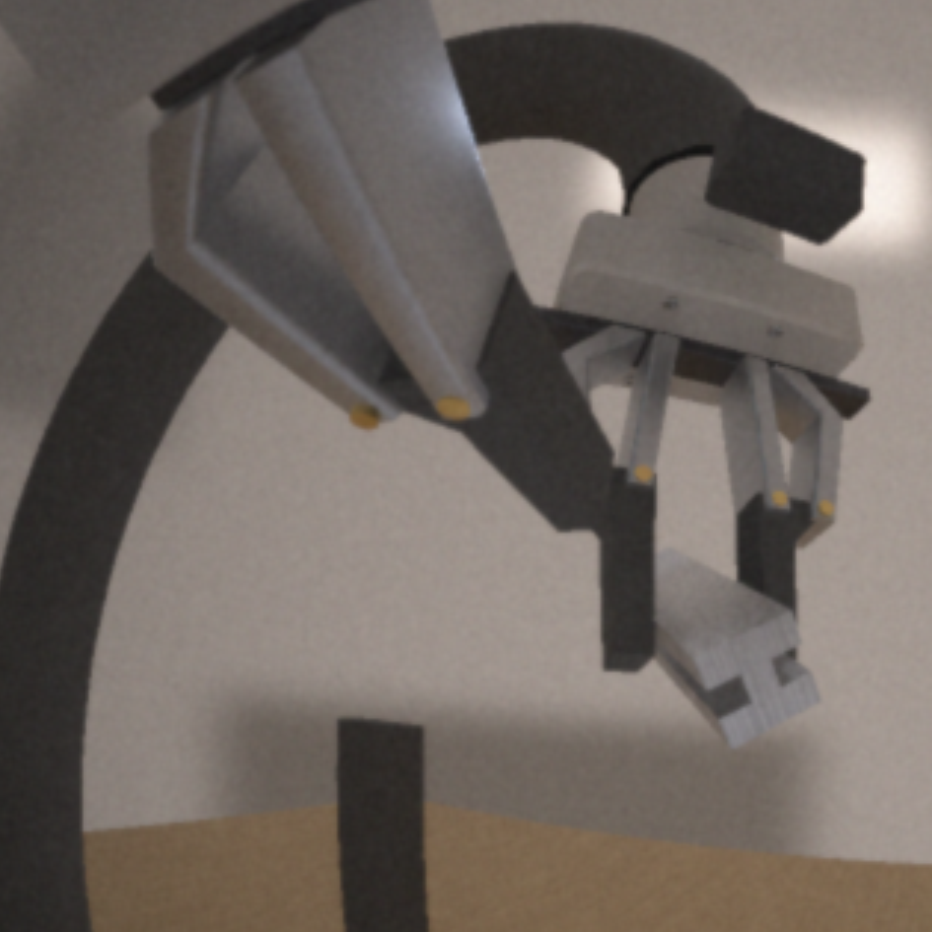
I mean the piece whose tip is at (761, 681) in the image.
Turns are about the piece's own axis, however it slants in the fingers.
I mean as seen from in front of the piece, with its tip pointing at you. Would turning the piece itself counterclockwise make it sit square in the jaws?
No
